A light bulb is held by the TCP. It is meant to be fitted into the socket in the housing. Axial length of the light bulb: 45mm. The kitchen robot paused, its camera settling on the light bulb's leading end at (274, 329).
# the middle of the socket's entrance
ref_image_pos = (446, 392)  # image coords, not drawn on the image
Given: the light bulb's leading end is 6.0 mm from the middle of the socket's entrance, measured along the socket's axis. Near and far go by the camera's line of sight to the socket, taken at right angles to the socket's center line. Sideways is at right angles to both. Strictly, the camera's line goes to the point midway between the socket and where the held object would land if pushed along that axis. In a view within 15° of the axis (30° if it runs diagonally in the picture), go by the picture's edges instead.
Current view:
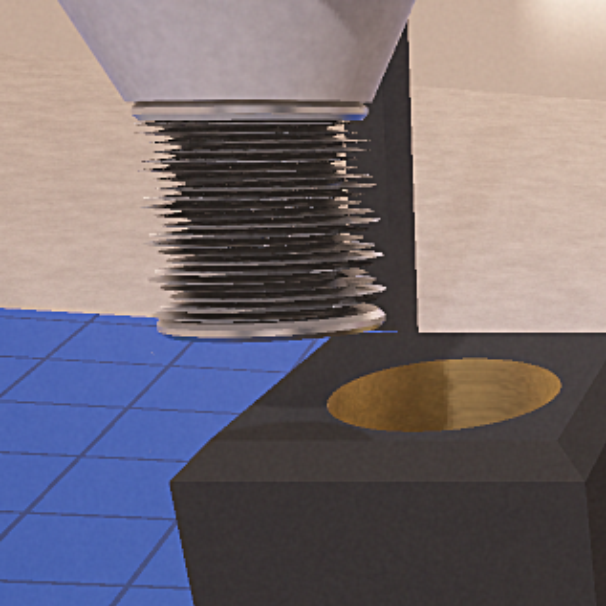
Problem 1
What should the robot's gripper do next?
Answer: Swing the light bulb's tail end 3 degrees left and 9 degrees closer to the camera, pivoting on its leading end. Move the light bulb 10.0 mm right and 1.9 mm farther from the camera. Then guide it straight in.
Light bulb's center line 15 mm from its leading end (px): (249, 85)
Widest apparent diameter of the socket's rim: 234 px
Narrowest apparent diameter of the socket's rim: 70 px
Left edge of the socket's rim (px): (327, 405)
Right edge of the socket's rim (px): (559, 380)
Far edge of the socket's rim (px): (436, 360)
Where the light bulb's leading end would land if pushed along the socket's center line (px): (289, 418)
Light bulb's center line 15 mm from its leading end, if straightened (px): (234, 87)
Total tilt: 10 degrees
